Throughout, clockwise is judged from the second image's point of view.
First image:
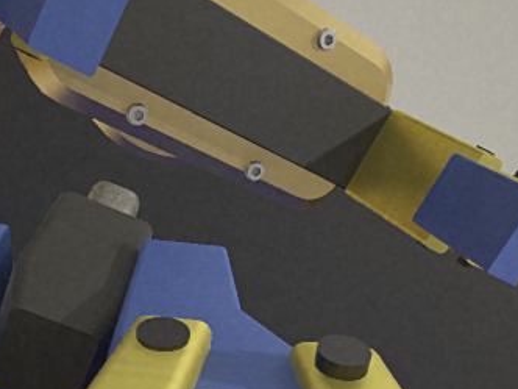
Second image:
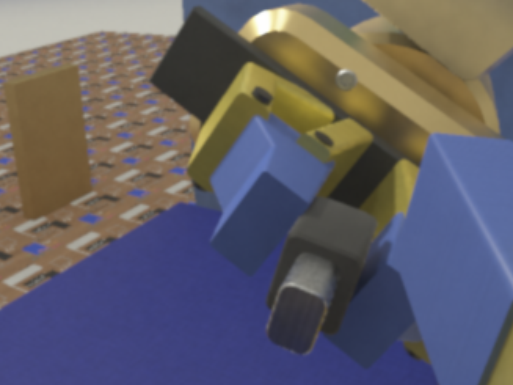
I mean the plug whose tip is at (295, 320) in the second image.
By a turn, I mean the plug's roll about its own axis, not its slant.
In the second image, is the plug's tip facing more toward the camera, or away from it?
toward
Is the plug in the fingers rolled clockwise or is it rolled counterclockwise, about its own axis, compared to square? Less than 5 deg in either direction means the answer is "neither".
counterclockwise
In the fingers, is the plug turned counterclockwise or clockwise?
counterclockwise
